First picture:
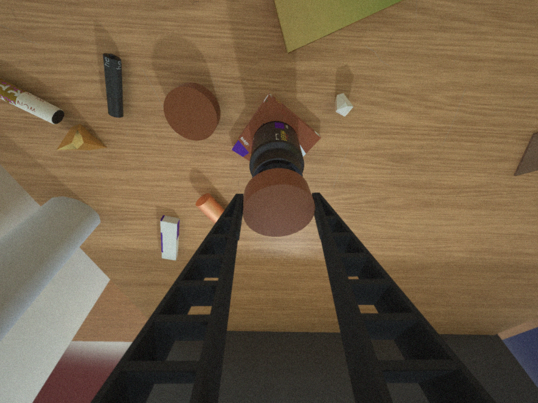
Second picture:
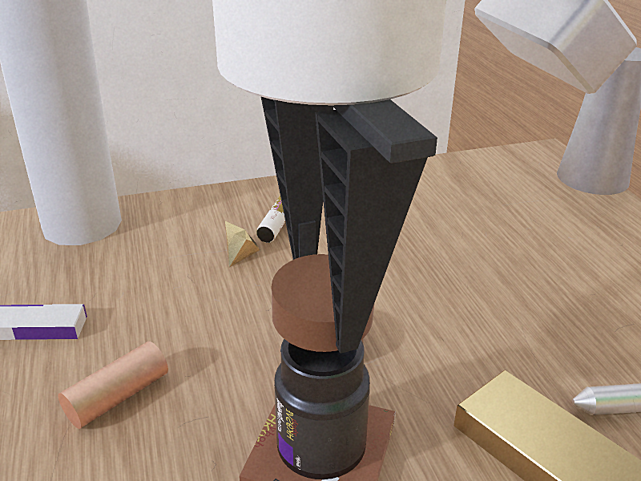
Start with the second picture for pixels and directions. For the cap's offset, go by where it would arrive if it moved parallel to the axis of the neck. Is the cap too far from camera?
Yes
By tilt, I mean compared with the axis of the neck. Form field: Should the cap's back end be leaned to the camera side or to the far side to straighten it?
The back end should be leaned 3° to the far side.
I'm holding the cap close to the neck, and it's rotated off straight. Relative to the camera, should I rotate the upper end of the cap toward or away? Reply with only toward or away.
away
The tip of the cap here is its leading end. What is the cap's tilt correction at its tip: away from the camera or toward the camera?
The tip needs 3° toward the camera.
